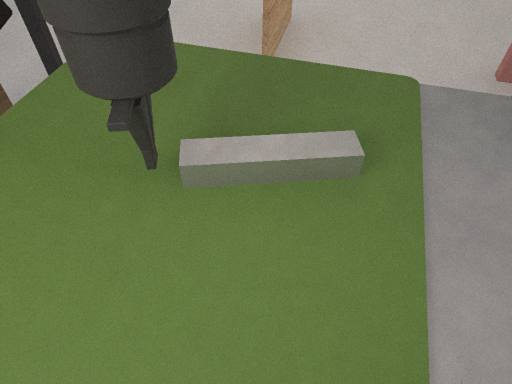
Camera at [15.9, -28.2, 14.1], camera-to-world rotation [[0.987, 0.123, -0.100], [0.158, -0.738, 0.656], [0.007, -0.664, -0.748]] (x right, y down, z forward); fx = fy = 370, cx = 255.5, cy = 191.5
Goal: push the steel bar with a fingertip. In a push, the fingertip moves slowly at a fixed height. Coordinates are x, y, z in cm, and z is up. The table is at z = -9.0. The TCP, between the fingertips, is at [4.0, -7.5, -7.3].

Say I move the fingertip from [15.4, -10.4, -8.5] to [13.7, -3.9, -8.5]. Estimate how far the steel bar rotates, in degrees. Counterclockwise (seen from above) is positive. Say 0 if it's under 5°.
15
